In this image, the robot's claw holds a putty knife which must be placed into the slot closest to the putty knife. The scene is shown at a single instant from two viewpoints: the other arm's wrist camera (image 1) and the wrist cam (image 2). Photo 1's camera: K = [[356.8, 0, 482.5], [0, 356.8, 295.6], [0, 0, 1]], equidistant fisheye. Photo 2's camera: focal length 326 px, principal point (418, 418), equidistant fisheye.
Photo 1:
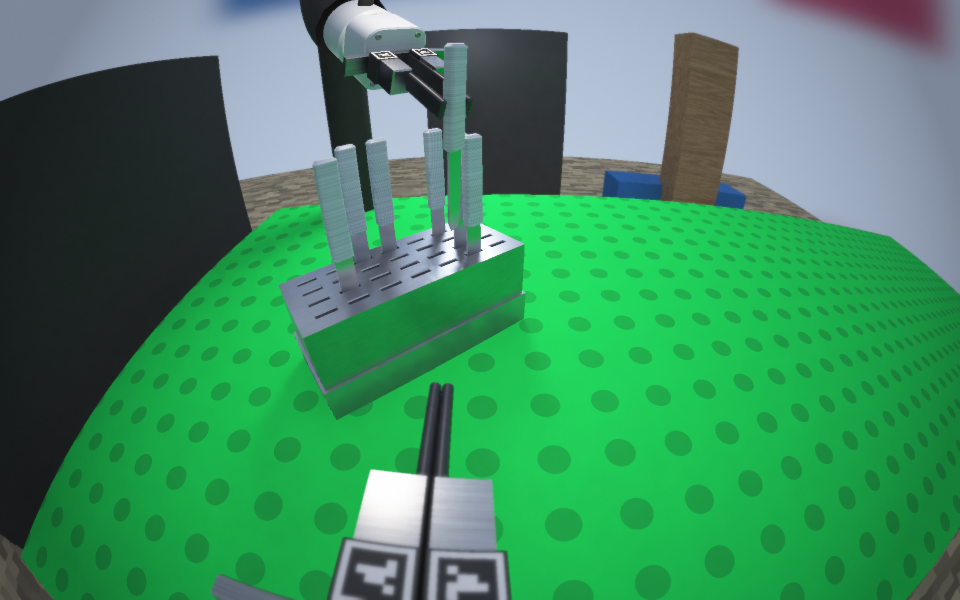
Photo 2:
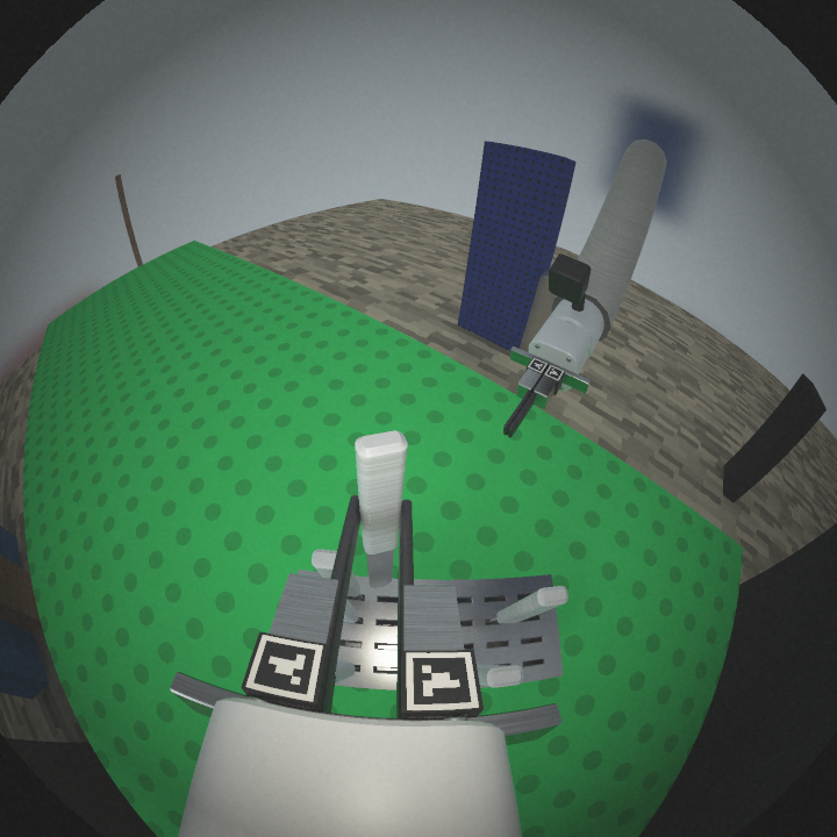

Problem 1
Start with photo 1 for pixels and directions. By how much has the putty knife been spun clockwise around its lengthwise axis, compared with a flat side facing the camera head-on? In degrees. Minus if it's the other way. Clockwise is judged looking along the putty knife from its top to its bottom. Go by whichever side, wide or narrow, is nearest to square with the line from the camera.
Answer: 34
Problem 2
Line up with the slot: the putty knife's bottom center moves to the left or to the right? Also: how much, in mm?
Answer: 5.9 mm left
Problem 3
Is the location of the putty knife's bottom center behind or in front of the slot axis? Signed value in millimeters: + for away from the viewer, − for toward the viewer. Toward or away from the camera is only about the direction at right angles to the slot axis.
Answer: 0.1
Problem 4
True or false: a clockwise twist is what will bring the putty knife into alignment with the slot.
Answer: True
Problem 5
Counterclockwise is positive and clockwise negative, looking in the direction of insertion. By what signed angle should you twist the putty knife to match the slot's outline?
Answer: -20°
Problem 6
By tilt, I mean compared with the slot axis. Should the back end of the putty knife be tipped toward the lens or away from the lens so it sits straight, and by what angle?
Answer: Away from the lens, 7°
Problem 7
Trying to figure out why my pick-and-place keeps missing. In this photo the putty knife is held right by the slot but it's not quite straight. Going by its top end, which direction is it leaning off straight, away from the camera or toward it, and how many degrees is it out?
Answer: Toward the camera, 7°
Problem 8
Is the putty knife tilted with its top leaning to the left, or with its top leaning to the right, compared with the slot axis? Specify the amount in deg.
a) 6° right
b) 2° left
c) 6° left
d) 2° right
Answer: d
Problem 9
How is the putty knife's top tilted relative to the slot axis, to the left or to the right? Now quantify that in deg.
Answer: 2° right
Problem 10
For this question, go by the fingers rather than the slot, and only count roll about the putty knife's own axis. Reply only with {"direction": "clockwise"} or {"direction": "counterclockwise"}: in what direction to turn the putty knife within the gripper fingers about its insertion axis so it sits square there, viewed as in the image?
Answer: {"direction": "clockwise"}
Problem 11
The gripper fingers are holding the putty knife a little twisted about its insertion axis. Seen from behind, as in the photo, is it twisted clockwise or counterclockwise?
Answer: Counterclockwise
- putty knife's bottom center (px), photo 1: (454, 228)
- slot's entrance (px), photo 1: (448, 262)
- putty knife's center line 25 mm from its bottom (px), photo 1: (454, 198)
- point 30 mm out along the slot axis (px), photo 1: (446, 227)
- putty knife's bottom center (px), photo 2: (380, 586)
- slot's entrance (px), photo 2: (388, 599)
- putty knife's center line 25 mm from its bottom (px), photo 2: (380, 573)
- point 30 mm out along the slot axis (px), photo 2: (388, 591)
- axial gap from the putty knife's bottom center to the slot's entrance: 28.8 mm
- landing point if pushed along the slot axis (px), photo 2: (382, 594)
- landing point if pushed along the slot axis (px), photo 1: (455, 261)
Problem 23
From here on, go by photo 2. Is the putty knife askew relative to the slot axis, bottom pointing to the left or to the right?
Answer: left
